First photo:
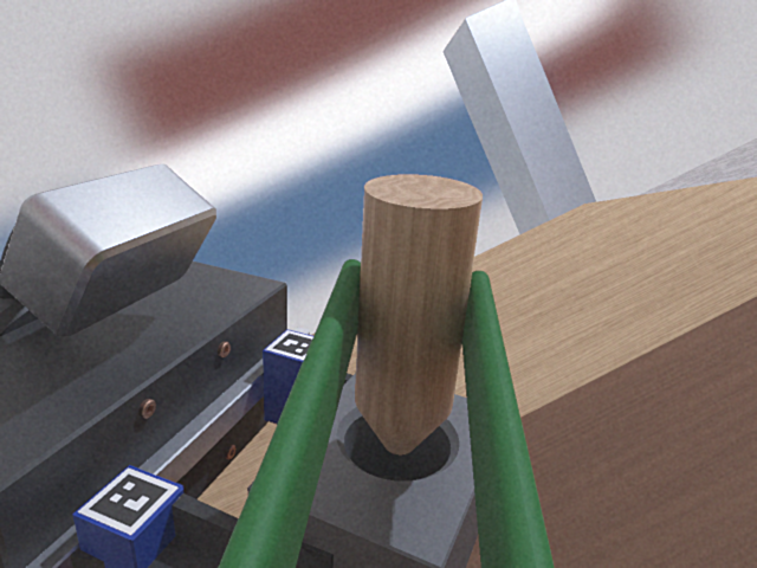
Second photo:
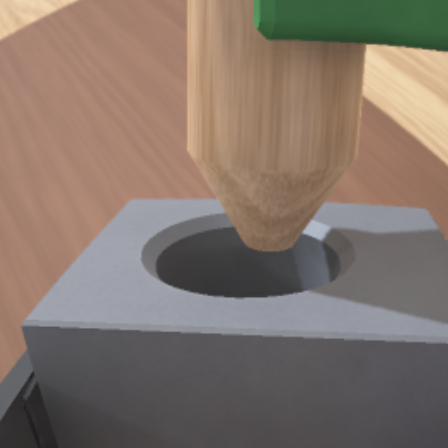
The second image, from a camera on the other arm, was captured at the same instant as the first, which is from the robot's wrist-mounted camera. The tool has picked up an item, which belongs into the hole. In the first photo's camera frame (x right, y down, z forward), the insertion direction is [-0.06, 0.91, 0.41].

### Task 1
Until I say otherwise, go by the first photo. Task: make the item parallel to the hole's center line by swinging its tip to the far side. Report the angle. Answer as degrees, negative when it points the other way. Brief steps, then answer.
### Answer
If it were straight, the item would be seen about 50° from end-on
It's seen about 48° from end-on
Its tail end leans 50 - 48 = 2° to the near side, so its tip points to the far side
So: -2

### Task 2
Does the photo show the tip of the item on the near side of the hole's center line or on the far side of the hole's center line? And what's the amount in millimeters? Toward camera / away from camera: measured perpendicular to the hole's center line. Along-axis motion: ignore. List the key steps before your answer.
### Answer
The first photo: tip at [399, 444], hole at [397, 435]
The second photo: tip at [268, 241], hole at [248, 246]
Let g be the gap along the axis, d the offset away from the first photo's camera, and s the offset to the right in the first photo
s ≈ 0.5 mm
In the first photo it looks -2.0 mm out along the axis: 0.77 g + 0.63 d = -2.0
In the second photo it looks 3.2 mm across the axis (right is positive): -0.97 d - 0.24 s = 3.2
Solving: g = 0.2 mm, d = -3.4 mm
So: 3.4 mm to the near side
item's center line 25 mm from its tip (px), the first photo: [406, 362]
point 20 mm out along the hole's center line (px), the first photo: [403, 371]
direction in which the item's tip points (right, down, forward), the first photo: [-0.06, 0.90, 0.43]
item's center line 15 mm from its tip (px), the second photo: [272, 145]
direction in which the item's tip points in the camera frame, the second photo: [-0.03, 0.85, 0.53]
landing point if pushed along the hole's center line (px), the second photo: [268, 243]
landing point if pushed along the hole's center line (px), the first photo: [399, 444]
